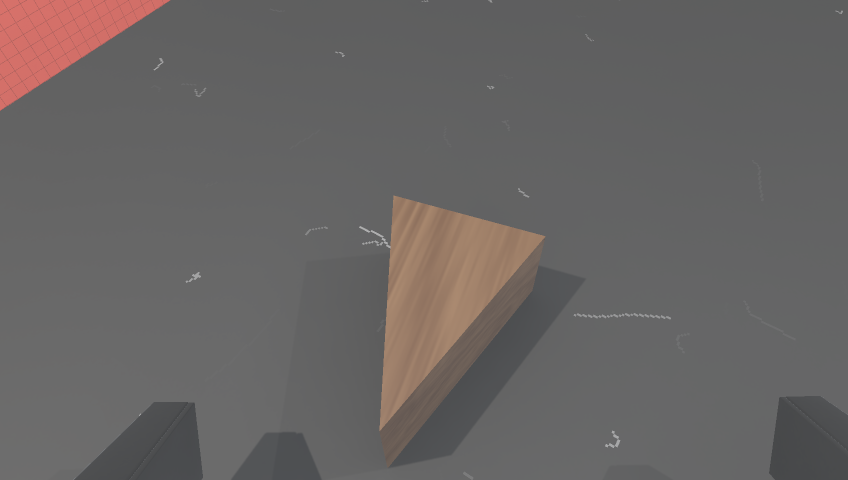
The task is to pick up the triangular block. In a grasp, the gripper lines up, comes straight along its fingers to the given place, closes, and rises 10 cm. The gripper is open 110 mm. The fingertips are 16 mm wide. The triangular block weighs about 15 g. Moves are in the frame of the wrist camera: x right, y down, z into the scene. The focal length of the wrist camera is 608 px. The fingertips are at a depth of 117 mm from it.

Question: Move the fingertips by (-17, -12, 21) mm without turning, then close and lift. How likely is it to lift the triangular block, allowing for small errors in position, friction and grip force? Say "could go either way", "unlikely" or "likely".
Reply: likely

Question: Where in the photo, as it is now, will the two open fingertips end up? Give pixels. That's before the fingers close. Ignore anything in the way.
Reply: (158, 355) and (645, 350)

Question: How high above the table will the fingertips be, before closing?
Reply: 12 mm
